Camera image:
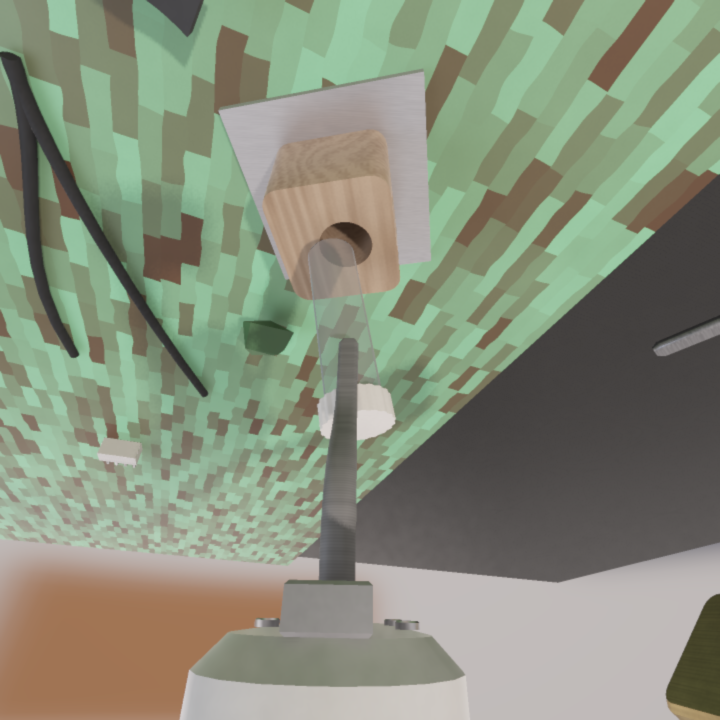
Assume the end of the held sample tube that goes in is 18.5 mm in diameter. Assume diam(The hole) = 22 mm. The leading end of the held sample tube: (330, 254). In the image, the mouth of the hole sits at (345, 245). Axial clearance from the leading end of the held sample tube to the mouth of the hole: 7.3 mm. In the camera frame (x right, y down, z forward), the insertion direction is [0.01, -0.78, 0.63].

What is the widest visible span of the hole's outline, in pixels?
53
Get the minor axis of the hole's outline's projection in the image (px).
45
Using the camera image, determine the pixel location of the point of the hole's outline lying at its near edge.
(347, 222)
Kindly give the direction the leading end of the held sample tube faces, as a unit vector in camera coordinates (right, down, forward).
[-0.15, -0.84, 0.52]
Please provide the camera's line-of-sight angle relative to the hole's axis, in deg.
36
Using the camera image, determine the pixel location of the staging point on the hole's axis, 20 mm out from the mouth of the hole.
(344, 277)
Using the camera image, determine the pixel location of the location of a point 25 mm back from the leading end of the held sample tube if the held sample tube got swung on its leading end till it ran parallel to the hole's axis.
(327, 297)
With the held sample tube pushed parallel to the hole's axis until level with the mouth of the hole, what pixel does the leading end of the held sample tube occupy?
(331, 243)
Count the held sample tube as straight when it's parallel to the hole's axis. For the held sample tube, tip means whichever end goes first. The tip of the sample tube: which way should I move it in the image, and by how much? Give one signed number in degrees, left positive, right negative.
-10°
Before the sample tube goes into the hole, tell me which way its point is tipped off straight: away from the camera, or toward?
Toward
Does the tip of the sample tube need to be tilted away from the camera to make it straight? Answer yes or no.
yes
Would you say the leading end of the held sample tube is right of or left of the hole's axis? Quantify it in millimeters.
5.7 mm left
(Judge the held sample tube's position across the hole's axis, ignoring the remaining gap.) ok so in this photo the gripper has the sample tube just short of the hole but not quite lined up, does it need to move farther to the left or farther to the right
farther to the right
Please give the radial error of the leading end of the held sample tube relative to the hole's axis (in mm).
5.7
